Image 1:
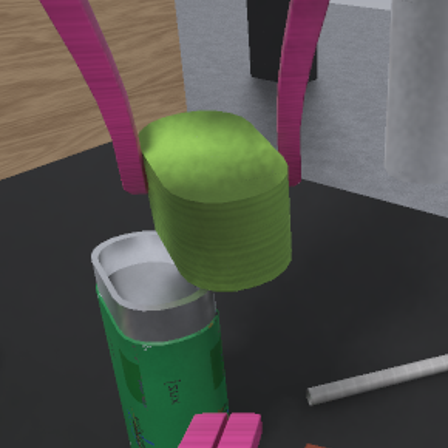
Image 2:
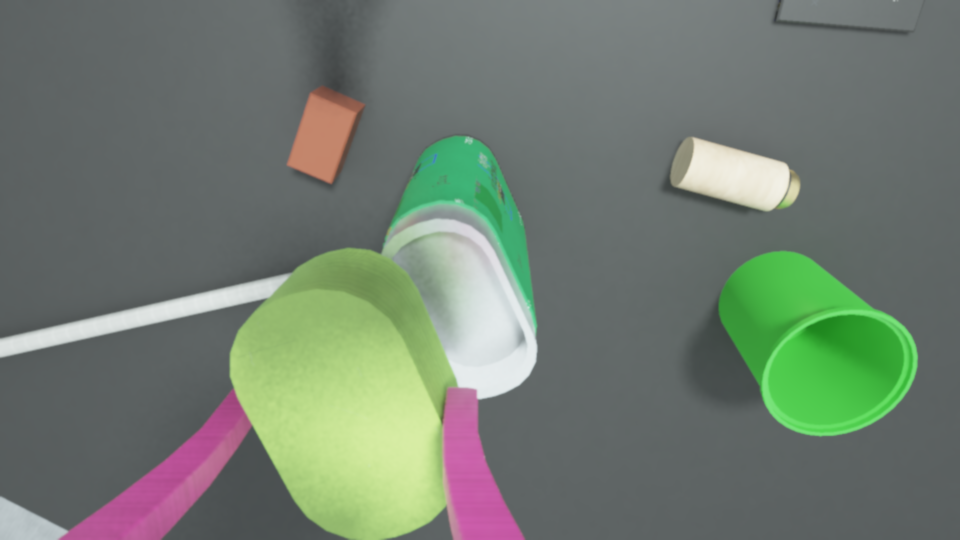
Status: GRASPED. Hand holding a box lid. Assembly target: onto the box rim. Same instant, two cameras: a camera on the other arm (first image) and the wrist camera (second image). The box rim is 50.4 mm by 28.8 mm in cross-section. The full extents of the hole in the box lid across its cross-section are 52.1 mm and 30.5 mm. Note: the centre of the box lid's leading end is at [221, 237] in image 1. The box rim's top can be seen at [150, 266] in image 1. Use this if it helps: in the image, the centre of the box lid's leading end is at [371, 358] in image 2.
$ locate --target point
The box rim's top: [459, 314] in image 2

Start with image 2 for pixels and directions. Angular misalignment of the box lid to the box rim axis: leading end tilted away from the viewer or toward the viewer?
away
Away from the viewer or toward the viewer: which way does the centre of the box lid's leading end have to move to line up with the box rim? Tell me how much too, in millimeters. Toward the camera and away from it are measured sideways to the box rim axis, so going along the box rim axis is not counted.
toward, 15 mm
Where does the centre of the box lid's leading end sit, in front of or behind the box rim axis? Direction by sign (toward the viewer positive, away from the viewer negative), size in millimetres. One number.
-15
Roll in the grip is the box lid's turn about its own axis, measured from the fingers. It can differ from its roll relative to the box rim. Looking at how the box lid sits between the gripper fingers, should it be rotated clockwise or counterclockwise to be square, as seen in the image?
Clockwise
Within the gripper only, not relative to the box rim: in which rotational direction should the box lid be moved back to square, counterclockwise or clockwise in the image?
Clockwise
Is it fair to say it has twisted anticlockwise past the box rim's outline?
No
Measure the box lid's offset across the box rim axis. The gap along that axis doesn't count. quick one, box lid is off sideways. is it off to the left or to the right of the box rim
to the left
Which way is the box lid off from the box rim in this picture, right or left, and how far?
Left, 19 mm
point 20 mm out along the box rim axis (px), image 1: [140, 207]
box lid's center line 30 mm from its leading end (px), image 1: [210, 152]
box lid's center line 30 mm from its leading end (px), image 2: [346, 421]
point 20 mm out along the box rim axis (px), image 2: [454, 359]
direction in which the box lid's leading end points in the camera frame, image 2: [0.00, -0.29, 0.96]
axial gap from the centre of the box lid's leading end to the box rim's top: 4 mm
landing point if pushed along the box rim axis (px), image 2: [374, 350]
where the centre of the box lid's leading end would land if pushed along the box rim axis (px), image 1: [222, 247]
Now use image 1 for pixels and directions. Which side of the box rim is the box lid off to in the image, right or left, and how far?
Right, 23 mm
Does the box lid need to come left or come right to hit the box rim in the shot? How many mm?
Left, 23 mm
